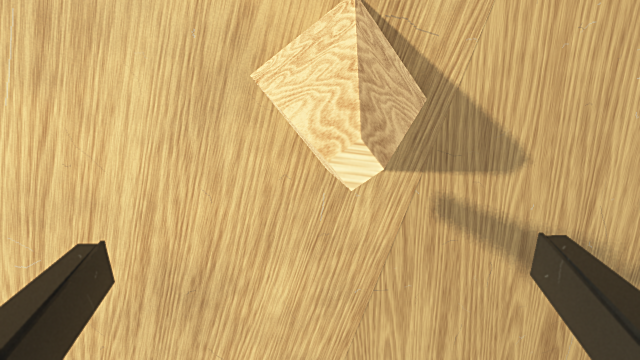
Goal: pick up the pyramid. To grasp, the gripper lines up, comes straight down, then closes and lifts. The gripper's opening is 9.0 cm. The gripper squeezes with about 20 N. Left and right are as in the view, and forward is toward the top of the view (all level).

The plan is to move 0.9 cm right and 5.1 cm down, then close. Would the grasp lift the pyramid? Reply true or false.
false

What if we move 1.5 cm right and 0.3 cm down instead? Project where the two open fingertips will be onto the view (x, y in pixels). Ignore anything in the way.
(183, 253) and (594, 246)

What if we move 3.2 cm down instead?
(159, 195) and (482, 189)

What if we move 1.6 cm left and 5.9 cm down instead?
(136, 160) and (407, 155)

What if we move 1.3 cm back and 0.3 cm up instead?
(117, 319) and (526, 312)

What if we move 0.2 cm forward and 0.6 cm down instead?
(120, 237) and (523, 230)
